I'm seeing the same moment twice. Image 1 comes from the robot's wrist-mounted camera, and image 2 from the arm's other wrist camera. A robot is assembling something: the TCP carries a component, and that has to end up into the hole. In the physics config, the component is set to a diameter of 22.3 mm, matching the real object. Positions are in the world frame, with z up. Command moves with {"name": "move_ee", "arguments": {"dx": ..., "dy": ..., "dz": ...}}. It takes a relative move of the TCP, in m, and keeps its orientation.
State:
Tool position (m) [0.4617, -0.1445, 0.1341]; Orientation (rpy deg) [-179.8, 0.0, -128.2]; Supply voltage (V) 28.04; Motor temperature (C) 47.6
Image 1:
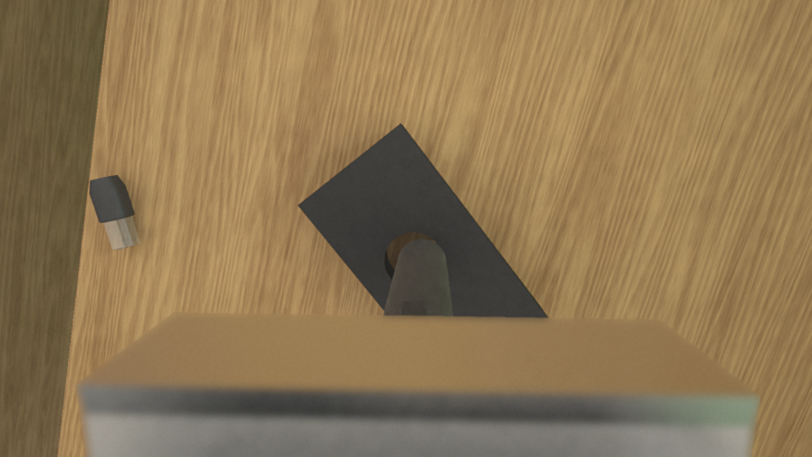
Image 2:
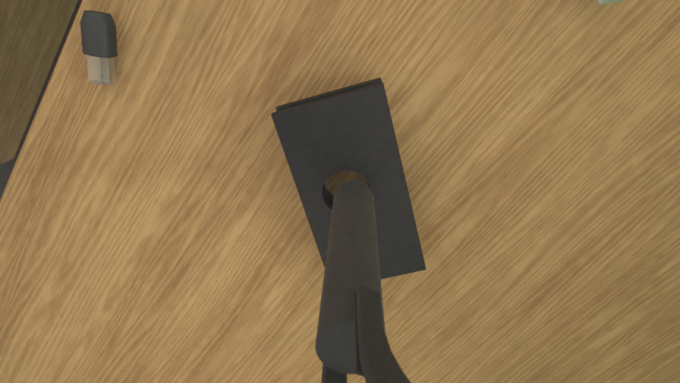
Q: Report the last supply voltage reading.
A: 28.04 V
